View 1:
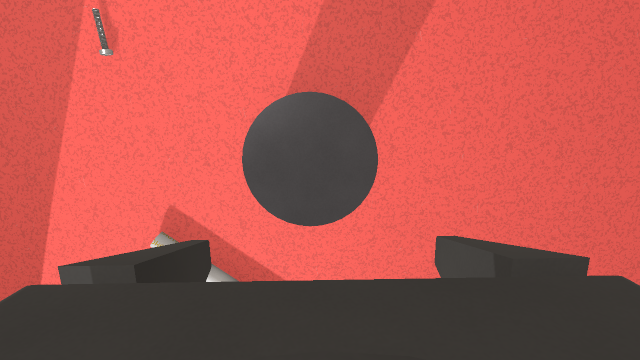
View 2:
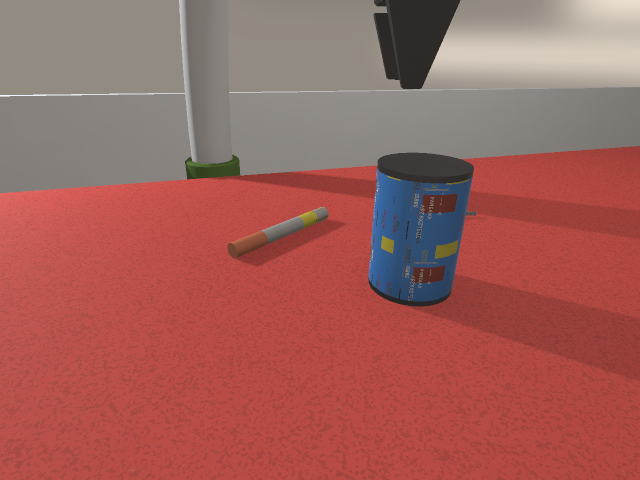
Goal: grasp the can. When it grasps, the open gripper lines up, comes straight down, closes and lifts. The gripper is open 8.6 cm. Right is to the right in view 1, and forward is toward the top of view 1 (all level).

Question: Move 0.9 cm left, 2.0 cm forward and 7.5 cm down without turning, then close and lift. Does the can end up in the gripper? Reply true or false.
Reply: true
